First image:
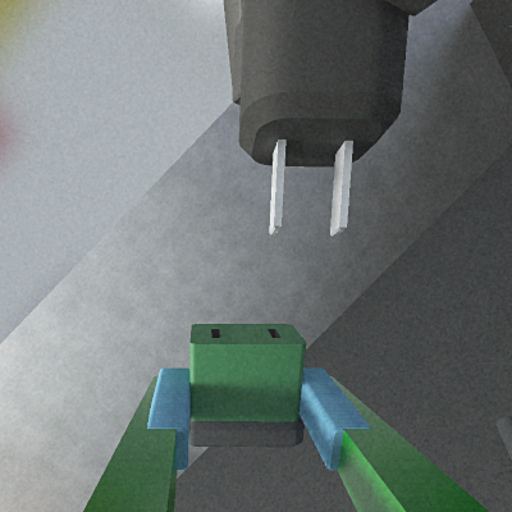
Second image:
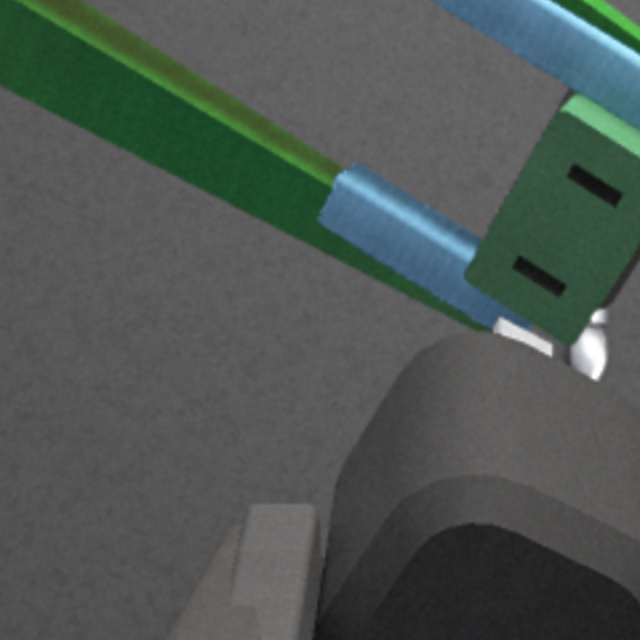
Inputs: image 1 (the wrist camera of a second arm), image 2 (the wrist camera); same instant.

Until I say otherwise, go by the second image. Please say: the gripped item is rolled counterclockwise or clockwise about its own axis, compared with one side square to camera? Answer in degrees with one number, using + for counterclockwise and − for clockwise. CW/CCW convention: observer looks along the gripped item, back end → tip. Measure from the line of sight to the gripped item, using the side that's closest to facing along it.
-30

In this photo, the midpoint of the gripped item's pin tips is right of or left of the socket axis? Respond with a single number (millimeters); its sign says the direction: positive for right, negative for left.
-4.1

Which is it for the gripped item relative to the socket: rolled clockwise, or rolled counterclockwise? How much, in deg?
Clockwise, 2 deg

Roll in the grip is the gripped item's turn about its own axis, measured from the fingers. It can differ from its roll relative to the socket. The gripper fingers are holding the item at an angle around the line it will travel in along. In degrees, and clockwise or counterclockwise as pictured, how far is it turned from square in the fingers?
30 degrees, clockwise

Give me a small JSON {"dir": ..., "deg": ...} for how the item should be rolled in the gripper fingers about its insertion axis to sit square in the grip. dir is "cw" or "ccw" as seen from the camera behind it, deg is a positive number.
{"dir": "ccw", "deg": 30}

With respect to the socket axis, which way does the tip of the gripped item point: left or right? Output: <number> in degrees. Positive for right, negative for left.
-13

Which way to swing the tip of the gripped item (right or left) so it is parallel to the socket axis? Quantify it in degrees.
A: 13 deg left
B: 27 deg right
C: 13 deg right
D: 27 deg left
C

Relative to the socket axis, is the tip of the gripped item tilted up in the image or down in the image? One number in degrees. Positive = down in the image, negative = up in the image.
-9

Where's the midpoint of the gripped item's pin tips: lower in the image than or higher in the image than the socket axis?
Lower

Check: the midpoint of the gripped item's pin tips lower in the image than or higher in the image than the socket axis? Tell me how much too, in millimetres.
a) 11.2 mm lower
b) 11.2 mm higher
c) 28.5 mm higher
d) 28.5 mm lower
a
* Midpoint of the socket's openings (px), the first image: (245, 333)
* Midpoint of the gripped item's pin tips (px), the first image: (306, 232)
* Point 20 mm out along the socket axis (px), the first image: (249, 235)
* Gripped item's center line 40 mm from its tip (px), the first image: (319, 14)
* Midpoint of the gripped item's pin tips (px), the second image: (492, 380)
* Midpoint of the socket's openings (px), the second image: (566, 231)
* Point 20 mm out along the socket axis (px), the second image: (531, 280)
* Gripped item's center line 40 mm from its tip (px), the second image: (492, 604)
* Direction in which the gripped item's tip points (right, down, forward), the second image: [0.00, -0.57, 0.82]
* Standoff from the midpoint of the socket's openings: 20.6 mm
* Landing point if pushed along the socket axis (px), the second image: (530, 322)
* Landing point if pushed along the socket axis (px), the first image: (297, 330)
